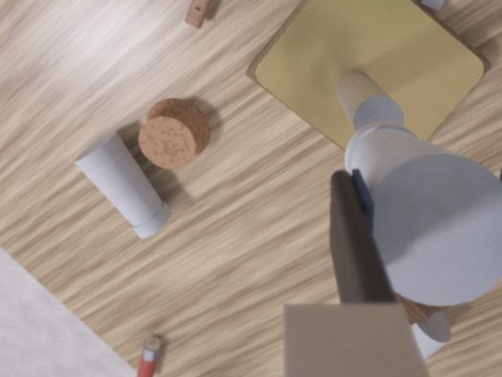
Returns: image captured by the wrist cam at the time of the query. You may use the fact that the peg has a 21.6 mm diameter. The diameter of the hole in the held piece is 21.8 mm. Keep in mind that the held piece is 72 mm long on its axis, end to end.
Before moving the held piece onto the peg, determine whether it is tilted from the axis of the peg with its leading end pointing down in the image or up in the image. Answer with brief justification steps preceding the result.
Leading end at [383, 158]
50 mm back along its center line: [416, 199]
If it were straight, that would be at [423, 224]
The difference has a component of 24.1 px up in the image
At about 3.6 px/mm, that's 24.1 / 3.6 = 6.7 mm
Its tail end leans asin(6.7 / 50) = 8° that way, so its leading end points down in the image
Answer: Down
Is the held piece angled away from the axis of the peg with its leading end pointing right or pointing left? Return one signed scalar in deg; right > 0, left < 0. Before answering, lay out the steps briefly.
Leading end at [383, 158]
50 mm back along its center line: [416, 199]
If it were straight, that would be at [423, 224]
The difference has a component of 8.5 px left
At about 3.85 px/mm, that's 8.5 / 3.85 = 2.2 mm
Its tail end leans asin(2.2 / 50) = 3° that way, so its leading end points right
Answer: +3
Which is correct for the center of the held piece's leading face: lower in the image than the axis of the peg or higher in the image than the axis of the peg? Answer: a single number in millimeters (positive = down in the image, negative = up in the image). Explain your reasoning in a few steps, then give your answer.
Leading end at [383, 158], peg at [378, 120]
Gap along the axis ≈ 31.0 mm
Pushed straight on, it lands at [367, 133]
Its miss has a component of 13.0 px down in the image
Scale that way ≈ 2.26 px/mm
Offset = 13.0 / 2.26 = 5.8 mm
Answer: +5.8
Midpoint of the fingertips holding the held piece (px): [427, 210]
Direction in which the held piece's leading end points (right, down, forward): [0.04, -0.05, 1.00]
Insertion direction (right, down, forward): [0.00, -0.18, 0.98]
